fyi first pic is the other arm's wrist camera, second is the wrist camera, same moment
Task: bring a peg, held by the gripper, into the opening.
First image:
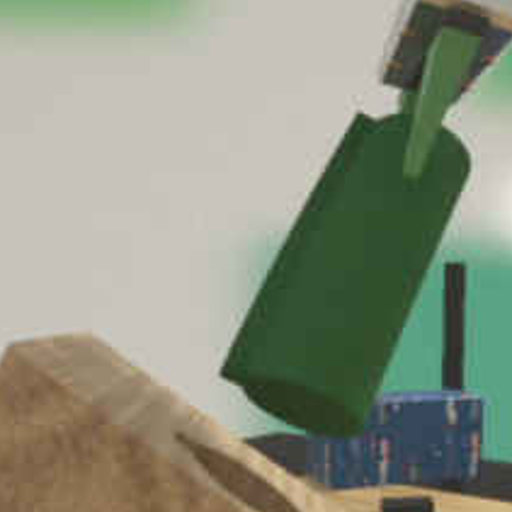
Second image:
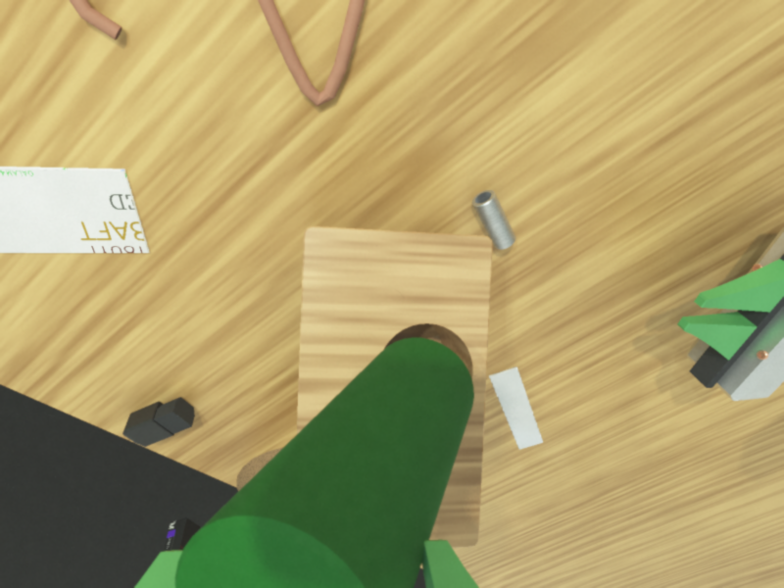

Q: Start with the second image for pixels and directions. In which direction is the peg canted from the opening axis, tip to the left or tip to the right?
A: right
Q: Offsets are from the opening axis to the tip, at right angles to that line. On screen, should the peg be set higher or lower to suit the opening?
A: higher
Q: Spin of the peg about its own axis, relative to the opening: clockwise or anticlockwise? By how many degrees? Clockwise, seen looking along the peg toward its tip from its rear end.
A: 0.0 degrees
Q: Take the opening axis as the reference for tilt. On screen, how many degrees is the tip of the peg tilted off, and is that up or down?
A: 9.1°, up
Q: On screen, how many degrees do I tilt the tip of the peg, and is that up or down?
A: 9.1°, down
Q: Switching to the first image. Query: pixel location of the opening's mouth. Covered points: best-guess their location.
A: [251, 487]
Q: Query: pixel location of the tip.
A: [298, 409]
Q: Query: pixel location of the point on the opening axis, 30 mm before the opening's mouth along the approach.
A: [310, 403]
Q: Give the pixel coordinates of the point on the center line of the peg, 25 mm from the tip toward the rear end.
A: [329, 339]
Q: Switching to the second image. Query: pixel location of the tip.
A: [420, 388]
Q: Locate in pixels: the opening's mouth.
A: [425, 372]
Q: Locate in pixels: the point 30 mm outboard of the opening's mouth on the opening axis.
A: [443, 388]
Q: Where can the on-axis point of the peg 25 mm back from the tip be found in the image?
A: [402, 417]
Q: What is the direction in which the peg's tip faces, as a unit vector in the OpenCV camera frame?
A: [0.29, -0.19, 0.94]
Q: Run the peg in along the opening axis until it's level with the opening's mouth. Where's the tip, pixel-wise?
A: [408, 374]
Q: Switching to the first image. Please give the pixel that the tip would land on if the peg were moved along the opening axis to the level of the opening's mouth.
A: [249, 479]
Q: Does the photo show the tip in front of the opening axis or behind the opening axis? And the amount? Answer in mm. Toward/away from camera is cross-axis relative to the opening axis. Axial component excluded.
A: behind, 8 mm
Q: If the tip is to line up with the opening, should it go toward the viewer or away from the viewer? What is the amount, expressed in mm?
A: toward, 8 mm
